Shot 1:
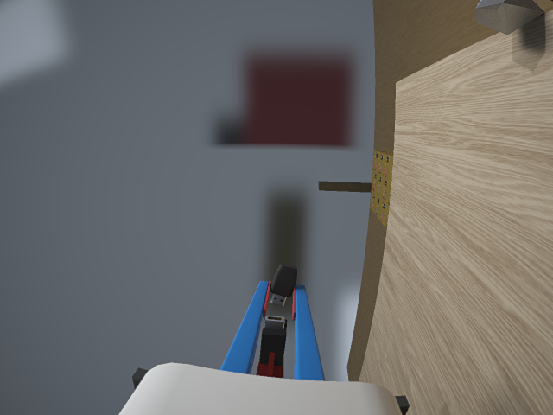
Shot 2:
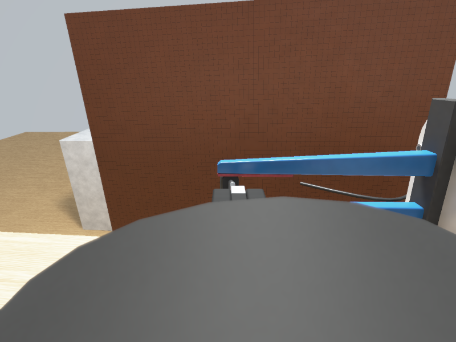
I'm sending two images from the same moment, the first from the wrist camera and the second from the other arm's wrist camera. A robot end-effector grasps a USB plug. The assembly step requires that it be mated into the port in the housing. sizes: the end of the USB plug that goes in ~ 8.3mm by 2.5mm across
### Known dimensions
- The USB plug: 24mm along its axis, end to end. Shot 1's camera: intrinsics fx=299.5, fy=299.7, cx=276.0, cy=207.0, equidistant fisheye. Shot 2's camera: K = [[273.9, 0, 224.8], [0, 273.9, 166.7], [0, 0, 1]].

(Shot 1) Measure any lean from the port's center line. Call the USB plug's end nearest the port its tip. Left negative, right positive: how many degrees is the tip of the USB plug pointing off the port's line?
-12°
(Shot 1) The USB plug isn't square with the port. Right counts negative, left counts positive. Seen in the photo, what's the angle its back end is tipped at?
-12°
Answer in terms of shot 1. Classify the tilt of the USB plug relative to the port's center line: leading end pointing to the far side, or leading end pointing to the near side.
Near side
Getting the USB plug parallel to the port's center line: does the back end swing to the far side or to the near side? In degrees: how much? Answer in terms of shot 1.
7 degrees to the near side
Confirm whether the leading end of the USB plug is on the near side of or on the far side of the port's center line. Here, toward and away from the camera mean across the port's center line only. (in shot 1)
Far side
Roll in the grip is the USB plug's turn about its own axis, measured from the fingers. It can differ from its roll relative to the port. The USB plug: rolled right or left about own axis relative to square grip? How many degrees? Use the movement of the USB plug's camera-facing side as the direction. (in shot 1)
1 degree right
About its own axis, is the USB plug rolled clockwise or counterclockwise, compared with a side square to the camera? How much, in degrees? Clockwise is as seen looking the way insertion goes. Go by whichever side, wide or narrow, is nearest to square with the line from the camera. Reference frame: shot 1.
Can't tell exactly from this view: probably between 25 degrees clockwise and 9 degrees counterclockwise. I'd look again from closer, or from another side.
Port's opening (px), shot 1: [275, 318]
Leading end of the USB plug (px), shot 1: [276, 304]
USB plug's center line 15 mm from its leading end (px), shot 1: [284, 281]
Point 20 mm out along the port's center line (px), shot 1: [278, 288]
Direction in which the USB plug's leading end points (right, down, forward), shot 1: [-0.29, 0.96, 0.02]
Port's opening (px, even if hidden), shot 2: [237, 198]
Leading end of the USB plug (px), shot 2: [232, 190]
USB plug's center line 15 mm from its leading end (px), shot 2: [228, 185]
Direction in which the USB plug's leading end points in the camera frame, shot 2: [0.12, 0.10, -0.99]
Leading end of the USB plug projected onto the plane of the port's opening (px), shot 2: [233, 198]
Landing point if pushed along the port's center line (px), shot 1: [275, 317]
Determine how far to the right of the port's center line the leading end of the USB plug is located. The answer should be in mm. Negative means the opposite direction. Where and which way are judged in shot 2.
-1.8
